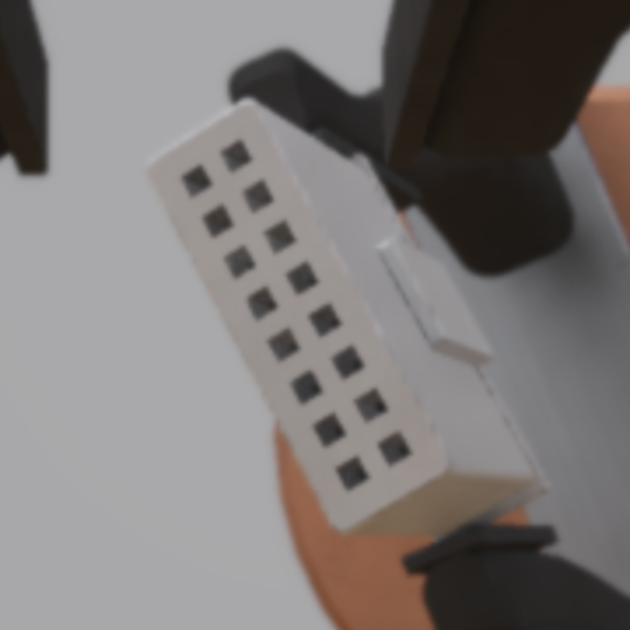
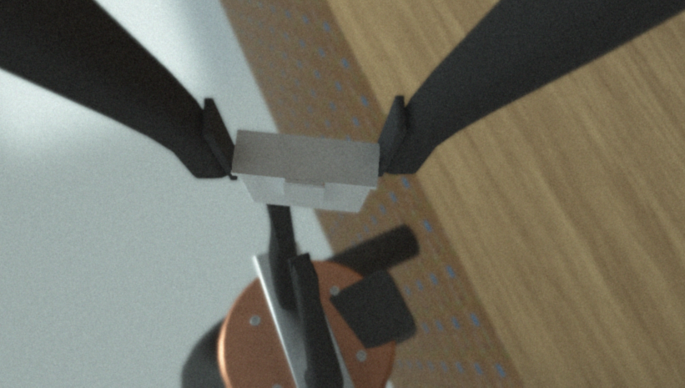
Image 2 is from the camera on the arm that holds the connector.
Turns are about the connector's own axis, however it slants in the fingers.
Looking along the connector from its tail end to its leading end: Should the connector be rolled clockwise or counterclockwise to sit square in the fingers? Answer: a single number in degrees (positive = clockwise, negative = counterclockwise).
-7
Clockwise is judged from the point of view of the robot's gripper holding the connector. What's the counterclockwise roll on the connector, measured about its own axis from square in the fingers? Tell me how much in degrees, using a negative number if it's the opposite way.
-7
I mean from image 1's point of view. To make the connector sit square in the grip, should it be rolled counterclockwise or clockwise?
clockwise
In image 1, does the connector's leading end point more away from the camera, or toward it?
toward
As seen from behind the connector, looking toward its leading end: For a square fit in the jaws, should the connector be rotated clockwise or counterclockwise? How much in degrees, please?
counterclockwise, 7 degrees
